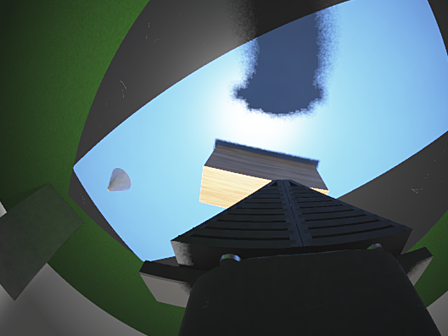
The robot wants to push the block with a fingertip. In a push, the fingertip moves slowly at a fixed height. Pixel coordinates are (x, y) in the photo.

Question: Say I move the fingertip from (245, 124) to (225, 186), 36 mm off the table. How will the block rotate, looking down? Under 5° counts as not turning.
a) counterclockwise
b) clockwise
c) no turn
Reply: a

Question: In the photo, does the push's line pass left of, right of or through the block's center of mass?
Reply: Left of it

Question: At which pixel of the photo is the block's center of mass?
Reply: (263, 182)

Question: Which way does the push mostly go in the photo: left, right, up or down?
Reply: down
